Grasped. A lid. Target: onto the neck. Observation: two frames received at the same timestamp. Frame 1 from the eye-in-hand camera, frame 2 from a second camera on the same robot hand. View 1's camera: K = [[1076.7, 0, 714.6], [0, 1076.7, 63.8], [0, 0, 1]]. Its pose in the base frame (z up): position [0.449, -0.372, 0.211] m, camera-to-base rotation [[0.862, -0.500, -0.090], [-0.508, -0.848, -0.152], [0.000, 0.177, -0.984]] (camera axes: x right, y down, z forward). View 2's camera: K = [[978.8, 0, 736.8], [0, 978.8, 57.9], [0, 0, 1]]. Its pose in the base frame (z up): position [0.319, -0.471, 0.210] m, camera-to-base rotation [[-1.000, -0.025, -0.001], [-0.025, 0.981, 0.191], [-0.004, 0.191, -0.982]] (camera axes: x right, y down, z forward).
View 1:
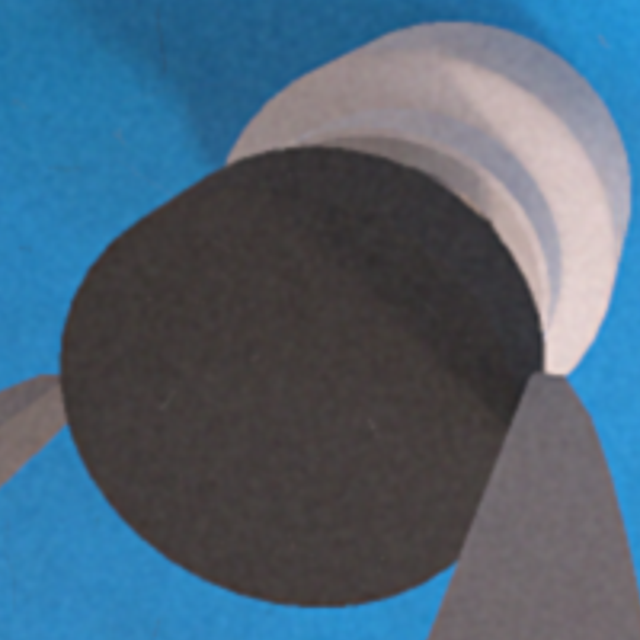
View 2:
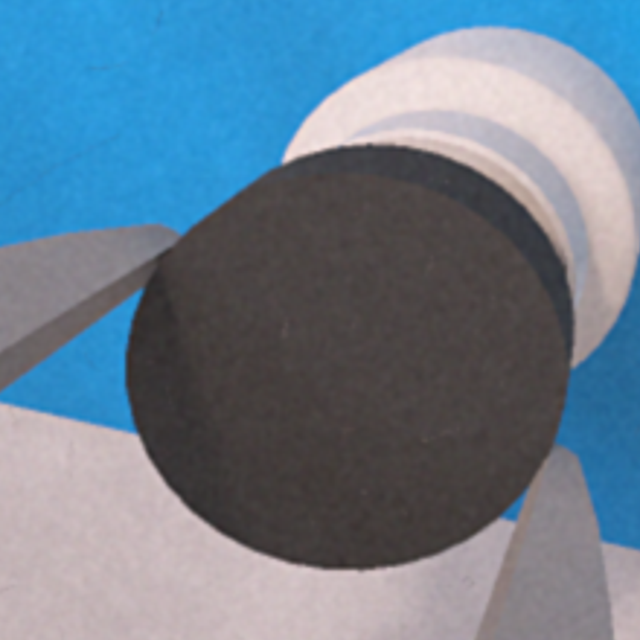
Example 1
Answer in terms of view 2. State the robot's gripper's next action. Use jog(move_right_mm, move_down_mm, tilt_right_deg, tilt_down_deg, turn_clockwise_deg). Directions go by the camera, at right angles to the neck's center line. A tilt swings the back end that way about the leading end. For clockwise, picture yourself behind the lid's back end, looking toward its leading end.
jog(0.0, 0.1, -5, 1, 0)
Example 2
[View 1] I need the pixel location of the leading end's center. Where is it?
(337, 346)
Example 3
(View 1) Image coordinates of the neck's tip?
(376, 297)
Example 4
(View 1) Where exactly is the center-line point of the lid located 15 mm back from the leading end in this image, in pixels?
(288, 406)
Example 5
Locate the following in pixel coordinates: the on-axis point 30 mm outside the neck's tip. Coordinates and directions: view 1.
(301, 390)
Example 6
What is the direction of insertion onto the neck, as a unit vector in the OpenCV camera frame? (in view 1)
[0.00, -0.18, 0.98]
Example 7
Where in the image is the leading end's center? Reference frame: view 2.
(381, 329)
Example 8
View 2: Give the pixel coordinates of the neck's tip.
(418, 282)
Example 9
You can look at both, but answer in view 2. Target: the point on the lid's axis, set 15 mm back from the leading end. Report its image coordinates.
(351, 377)
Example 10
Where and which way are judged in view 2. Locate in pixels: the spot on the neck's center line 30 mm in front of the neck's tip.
(347, 372)
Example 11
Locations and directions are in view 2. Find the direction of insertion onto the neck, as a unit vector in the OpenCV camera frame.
[0.00, -0.19, 0.98]
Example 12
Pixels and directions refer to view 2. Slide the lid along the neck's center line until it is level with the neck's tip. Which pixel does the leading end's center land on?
(418, 281)
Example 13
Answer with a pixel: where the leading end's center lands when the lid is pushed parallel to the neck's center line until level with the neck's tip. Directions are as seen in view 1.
(376, 297)
